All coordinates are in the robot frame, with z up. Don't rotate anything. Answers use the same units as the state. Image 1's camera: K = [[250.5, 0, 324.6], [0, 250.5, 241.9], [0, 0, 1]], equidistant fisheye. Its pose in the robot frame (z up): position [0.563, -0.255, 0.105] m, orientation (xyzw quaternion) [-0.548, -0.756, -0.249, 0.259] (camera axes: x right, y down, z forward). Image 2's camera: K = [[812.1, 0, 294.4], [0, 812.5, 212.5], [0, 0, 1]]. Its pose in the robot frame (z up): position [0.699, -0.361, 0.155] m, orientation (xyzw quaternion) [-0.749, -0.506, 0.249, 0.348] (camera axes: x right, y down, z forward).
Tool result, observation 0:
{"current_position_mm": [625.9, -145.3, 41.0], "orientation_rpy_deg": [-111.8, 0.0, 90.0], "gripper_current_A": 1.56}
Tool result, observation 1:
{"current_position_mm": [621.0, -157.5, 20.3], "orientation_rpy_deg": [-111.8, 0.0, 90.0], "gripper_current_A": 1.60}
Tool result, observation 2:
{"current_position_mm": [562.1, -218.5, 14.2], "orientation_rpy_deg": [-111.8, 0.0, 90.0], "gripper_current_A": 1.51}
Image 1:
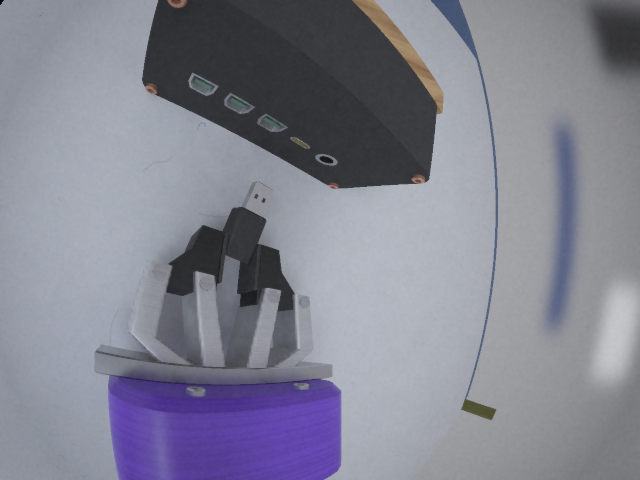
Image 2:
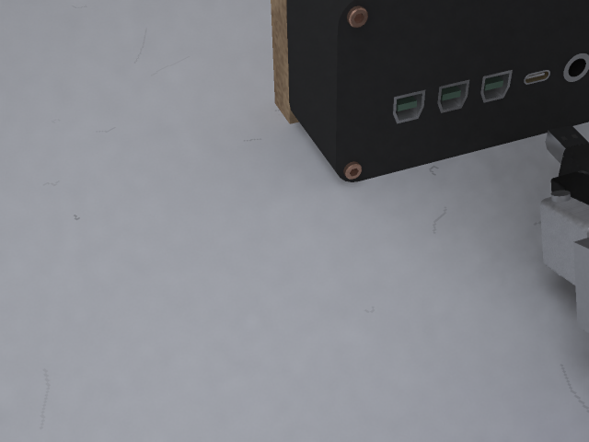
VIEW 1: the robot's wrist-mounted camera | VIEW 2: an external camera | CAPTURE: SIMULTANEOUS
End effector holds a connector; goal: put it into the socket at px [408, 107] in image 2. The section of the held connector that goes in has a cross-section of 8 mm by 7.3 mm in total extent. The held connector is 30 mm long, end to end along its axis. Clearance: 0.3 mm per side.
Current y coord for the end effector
-218.5 mm
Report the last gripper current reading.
1.51 A
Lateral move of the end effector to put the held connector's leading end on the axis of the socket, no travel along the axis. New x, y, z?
[562.1, -258.0, 22.2]
